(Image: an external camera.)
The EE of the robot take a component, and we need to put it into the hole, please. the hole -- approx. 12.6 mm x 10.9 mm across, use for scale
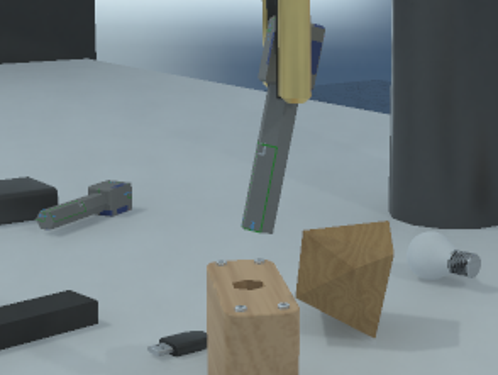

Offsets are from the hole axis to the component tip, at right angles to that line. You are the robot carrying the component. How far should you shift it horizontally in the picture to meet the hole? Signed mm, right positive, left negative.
-2.8 mm
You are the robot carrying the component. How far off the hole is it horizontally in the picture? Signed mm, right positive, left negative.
+2.8 mm
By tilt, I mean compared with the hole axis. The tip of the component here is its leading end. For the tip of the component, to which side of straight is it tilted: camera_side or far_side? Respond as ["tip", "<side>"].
["tip", "camera_side"]
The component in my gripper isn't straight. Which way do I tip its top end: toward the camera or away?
Toward the camera.
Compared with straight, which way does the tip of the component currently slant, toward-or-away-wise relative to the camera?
Toward the camera
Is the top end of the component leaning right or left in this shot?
Right.
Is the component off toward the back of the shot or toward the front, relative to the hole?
Toward the front
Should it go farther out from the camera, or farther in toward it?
Farther out from the camera, 8.4 mm.
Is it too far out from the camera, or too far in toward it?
Too far in toward the camera, 8.4 mm.
